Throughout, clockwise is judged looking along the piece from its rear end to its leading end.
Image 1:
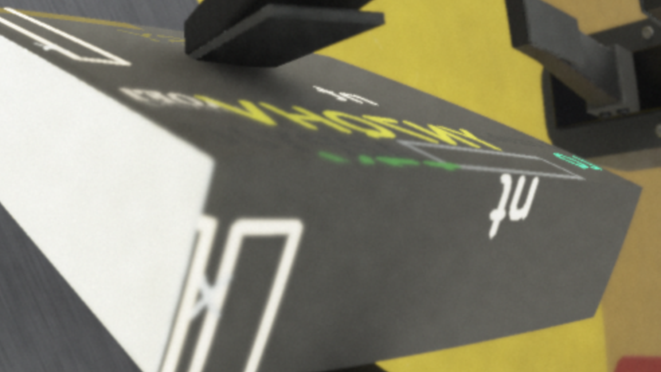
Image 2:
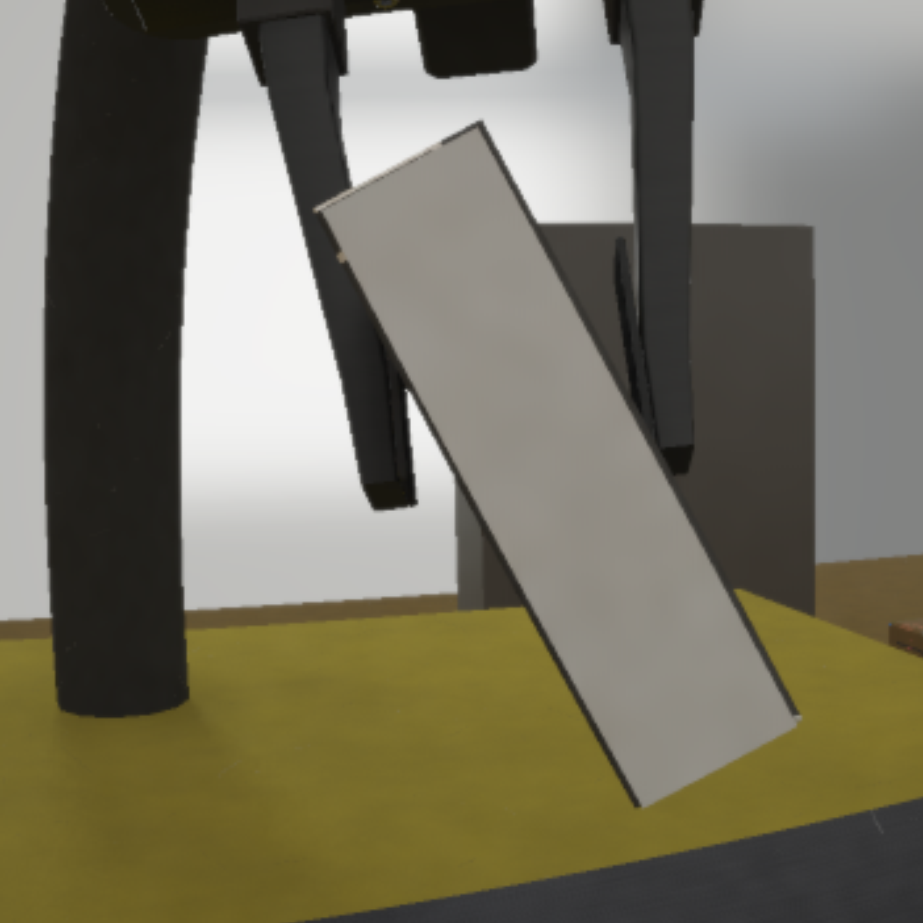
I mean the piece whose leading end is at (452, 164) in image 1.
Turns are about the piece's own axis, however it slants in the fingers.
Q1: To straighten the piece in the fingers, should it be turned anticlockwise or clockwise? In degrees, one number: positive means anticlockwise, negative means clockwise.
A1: 21

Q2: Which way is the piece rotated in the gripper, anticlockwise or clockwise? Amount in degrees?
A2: 21° clockwise

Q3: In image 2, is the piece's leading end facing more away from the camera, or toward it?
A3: toward
